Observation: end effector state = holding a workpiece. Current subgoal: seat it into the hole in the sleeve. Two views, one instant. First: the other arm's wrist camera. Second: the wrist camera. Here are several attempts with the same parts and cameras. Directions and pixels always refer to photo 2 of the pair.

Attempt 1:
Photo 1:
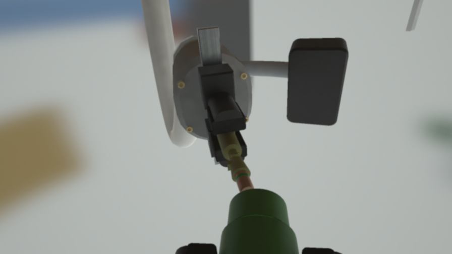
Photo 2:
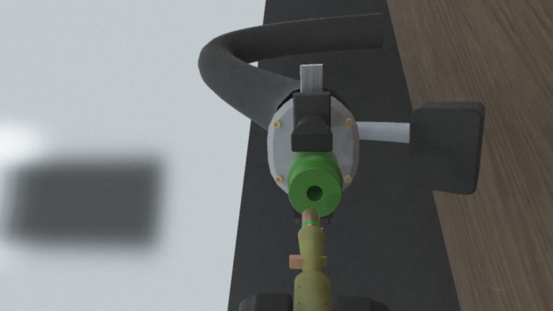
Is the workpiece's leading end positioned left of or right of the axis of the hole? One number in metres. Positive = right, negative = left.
-0.0014
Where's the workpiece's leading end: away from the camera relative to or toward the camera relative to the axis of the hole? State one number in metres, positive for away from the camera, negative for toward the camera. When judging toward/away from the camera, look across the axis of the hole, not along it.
0.0039
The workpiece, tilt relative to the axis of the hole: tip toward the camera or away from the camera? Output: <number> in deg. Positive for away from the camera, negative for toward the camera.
-17.4

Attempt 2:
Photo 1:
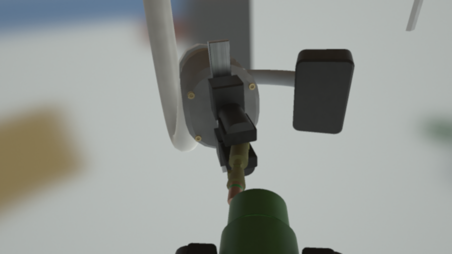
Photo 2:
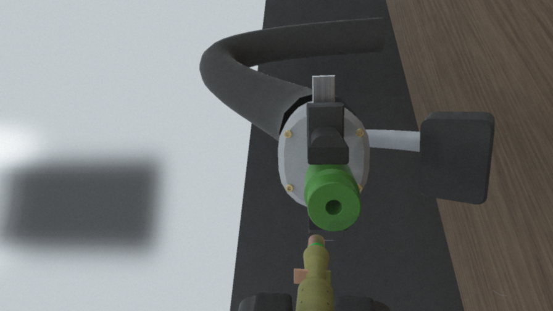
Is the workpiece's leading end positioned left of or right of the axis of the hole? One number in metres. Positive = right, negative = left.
-0.0076
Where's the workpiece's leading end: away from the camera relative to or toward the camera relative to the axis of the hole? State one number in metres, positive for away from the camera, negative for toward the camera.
0.0086

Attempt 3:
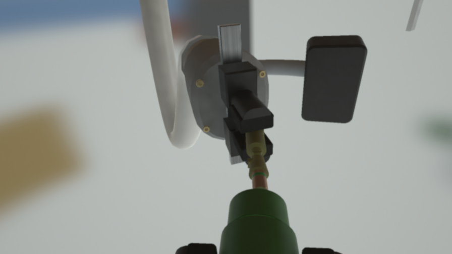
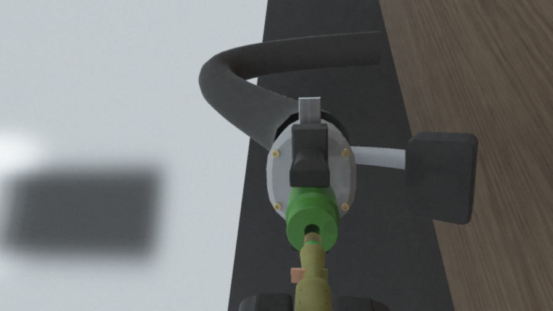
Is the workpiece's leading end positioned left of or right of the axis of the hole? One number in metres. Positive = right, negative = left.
0.0001
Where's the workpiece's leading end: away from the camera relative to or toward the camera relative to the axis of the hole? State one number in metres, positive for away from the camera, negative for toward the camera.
-0.0012
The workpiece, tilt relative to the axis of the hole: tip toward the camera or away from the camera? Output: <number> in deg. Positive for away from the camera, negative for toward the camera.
-3.0

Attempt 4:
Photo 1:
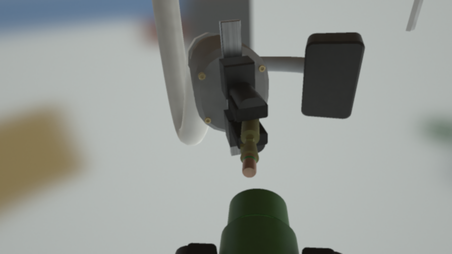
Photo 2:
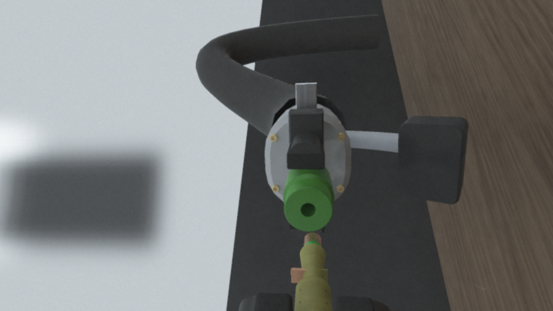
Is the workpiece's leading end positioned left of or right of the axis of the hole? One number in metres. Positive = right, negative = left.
0.0017
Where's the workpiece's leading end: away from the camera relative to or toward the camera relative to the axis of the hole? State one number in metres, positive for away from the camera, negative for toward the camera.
0.0032
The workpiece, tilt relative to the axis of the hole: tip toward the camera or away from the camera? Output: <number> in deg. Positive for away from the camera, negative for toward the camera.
0.0

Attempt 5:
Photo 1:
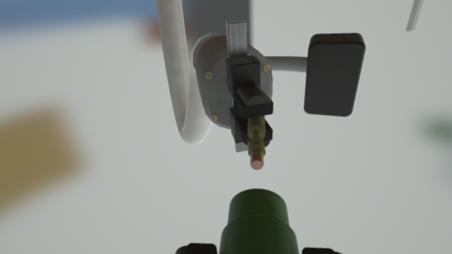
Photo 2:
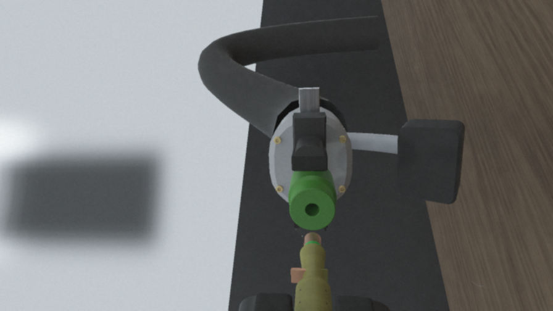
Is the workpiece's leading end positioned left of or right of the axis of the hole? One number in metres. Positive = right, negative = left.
0.0000
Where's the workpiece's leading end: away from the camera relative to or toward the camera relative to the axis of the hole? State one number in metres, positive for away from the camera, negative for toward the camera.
0.0000
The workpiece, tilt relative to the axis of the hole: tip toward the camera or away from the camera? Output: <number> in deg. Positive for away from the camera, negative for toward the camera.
0.0

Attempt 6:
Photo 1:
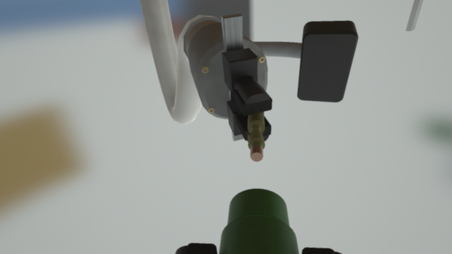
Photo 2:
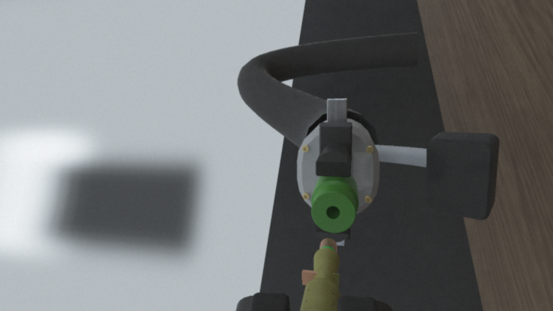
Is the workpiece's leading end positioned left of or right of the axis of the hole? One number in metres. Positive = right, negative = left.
0.0000
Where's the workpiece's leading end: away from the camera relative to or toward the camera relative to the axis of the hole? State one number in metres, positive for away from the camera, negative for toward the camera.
0.0001
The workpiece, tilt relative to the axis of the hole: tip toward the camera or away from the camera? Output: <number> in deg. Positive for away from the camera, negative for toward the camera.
-0.1
